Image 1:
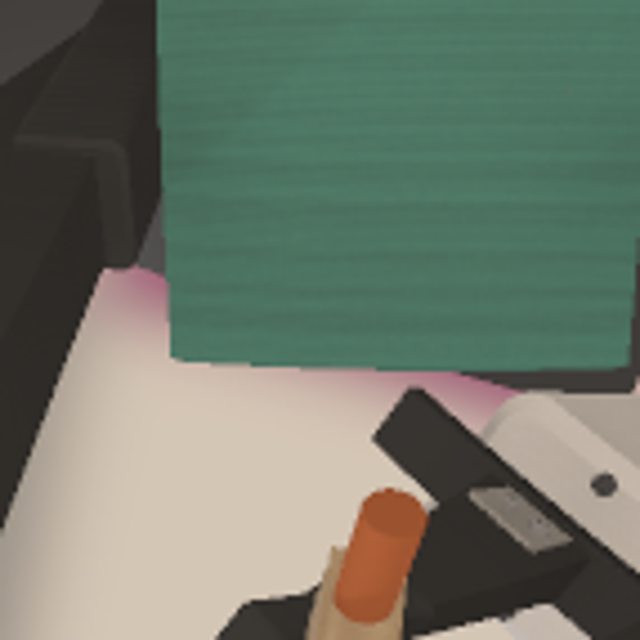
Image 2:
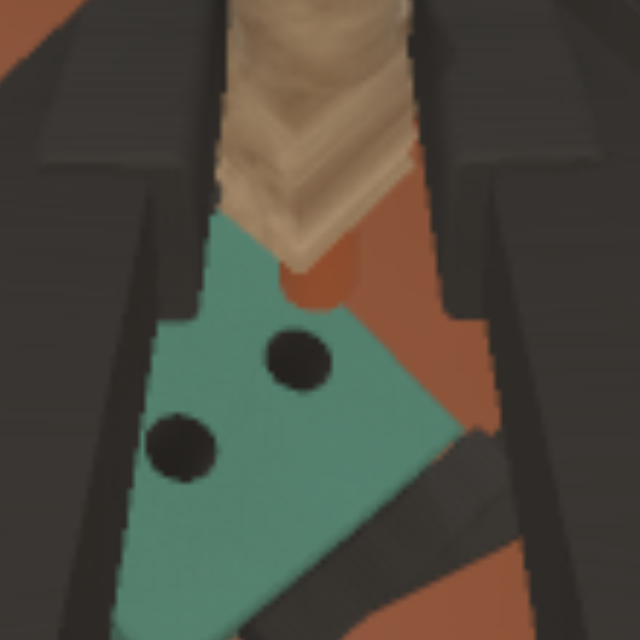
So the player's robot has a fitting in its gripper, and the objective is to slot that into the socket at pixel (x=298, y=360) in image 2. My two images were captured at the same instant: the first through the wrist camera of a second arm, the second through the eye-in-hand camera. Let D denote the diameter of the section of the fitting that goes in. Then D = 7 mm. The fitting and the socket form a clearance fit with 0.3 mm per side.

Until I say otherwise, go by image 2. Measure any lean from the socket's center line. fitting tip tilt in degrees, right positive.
18
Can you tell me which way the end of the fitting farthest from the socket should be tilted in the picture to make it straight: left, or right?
Right
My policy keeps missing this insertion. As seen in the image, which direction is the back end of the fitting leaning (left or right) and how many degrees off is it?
Left, 18 degrees
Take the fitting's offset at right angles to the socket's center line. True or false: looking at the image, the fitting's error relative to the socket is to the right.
False
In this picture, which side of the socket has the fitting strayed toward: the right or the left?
It has strayed toward the left.
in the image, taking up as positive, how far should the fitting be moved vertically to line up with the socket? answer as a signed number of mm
+5.2 mm
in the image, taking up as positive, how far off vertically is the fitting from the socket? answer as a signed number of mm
-5.2 mm
